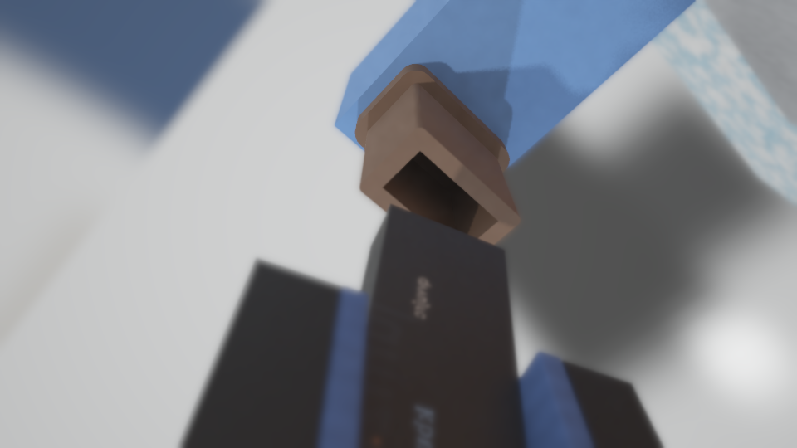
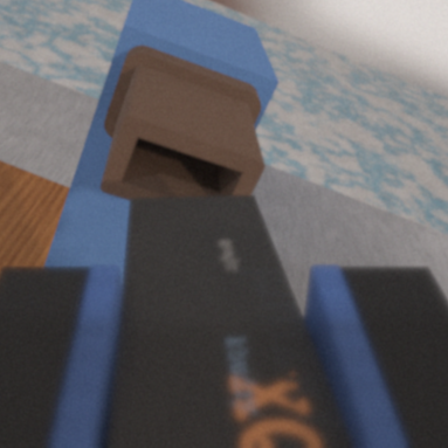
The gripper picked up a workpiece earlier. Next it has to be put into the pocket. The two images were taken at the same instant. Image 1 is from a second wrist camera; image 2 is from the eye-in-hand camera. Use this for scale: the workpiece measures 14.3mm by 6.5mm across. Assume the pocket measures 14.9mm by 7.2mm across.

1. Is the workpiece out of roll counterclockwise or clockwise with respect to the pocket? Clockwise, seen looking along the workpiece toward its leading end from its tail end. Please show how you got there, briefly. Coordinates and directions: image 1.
Across its leading end, its midline runs from (380, 223) to (491, 267)
Matched to the pocket, that would run from (392, 208) to (478, 280)
So it's rolled about 21° counterclockwise
=> counterclockwise

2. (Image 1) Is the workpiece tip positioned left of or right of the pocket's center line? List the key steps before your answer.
Leading end at (436, 245), pocket at (441, 204)
Gap along the axis ≈ 11.0 mm
Pushed straight in, it lands at (432, 203)
Its miss has a component of 8.8 px left
Scale that way ≈ 7.46 px/mm
Offset = 8.8 / 7.46 = 1.2 mm
=> left

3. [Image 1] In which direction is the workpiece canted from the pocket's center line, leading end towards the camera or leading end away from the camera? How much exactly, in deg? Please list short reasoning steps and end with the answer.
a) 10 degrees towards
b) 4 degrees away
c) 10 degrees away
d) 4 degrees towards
If it were straight, the workpiece would be seen about 32° from end-on
It's seen about 36° from end-on
Its tail end leans 36 - 32 = 4° away from the camera, so its leading end points towards the camera
=> d

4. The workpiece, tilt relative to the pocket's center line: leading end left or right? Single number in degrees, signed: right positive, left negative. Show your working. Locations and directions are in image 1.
Leading end at (436, 245)
20 mm back along its center line: (428, 380)
If it were straight, that would be at (450, 367)
The difference has a component of 23.2 px left
At about 11.56 px/mm, that's 23.2 / 11.56 = 2.0 mm
Its tail end leans asin(2.0 / 20) = 6° that way, so its leading end points right
=> 6

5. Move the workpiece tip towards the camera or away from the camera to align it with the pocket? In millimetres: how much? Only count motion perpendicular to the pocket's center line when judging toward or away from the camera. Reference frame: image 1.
0.4 mm away

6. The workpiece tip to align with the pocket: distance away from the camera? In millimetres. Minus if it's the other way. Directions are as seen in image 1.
0.4

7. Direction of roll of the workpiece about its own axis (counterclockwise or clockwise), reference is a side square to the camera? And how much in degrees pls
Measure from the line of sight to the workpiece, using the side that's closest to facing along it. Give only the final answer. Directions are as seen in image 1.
22 degrees clockwise
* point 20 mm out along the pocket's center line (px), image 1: (453, 292)
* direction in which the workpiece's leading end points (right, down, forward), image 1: [0.10, -0.55, 0.83]
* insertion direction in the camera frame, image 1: [0.01, -0.48, 0.87]
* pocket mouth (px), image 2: (181, 177)
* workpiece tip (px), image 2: (192, 220)
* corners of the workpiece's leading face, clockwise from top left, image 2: (130, 196), (253, 193), (251, 243), (132, 246)
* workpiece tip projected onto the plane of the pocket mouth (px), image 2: (190, 175)

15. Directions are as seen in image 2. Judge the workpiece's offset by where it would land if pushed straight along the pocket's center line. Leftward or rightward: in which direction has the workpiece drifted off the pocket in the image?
Rightward

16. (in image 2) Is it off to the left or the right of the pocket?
right

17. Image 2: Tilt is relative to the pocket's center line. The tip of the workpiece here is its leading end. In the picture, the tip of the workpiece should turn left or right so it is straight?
right
